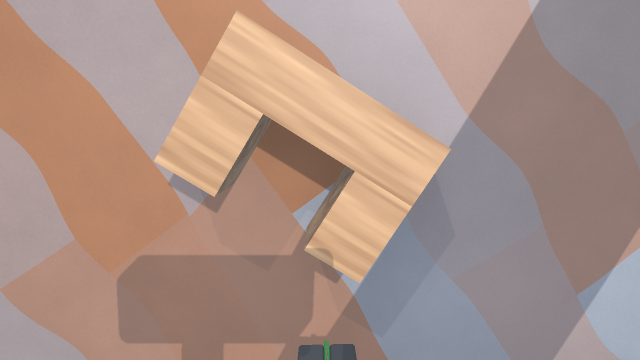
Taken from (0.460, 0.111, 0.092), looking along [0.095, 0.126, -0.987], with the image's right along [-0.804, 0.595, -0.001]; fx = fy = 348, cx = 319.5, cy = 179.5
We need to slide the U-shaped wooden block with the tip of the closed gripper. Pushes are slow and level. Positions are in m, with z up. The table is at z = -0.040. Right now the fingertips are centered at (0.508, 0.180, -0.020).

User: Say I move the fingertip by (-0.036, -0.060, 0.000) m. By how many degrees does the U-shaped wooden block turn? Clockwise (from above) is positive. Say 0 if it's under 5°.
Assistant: -23

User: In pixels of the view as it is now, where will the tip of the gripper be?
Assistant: (308, 166)
